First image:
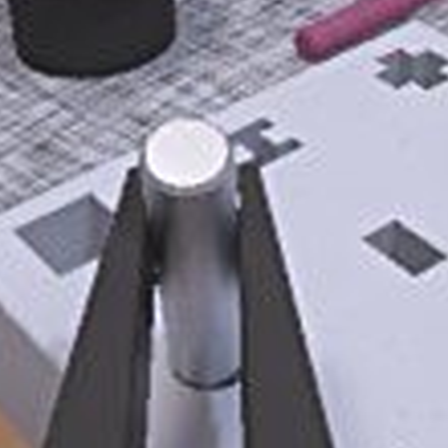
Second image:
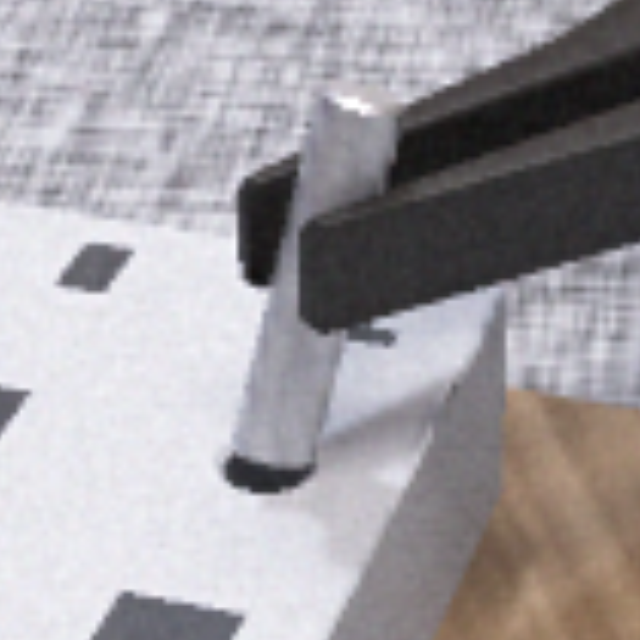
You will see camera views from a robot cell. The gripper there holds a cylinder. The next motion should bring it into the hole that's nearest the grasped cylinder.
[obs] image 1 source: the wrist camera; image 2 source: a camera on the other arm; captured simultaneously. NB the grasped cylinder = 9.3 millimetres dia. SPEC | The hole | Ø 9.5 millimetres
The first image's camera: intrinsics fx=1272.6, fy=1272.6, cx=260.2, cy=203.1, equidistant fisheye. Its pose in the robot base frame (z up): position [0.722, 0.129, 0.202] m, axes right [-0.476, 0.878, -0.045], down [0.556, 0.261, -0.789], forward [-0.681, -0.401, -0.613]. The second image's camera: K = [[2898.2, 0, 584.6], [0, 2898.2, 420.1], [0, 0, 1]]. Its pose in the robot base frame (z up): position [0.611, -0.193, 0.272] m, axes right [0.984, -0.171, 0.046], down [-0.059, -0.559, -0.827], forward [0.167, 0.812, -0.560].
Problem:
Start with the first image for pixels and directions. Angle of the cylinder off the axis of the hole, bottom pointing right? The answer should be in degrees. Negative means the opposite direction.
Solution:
0
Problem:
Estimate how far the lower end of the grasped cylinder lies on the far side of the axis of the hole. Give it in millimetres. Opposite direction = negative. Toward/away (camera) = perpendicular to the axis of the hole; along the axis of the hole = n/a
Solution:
-0.3
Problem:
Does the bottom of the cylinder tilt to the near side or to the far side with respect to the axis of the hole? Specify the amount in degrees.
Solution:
18° to the far side
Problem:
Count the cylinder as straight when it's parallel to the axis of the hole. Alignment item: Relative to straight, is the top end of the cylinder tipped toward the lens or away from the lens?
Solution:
The top end is tipped 18° toward the lens.
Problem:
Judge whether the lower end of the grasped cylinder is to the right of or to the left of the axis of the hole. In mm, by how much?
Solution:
0.6 mm left
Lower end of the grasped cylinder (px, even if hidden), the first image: (206,352)
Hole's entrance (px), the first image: (212,358)
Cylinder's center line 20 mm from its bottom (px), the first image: (197,268)
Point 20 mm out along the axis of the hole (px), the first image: (199,233)
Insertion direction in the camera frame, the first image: [0.05, 0.79, 0.61]
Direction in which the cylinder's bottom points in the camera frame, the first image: [0.01, 0.56, 0.83]
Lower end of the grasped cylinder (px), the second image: (271,454)
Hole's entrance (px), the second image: (266,462)
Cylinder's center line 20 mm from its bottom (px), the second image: (315,284)
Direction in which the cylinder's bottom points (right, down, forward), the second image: [-0.27, 0.90, 0.35]
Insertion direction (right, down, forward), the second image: [-0.05, 0.83, 0.56]
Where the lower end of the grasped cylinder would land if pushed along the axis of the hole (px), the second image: (272,464)
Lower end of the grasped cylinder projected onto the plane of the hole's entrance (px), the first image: (207,360)
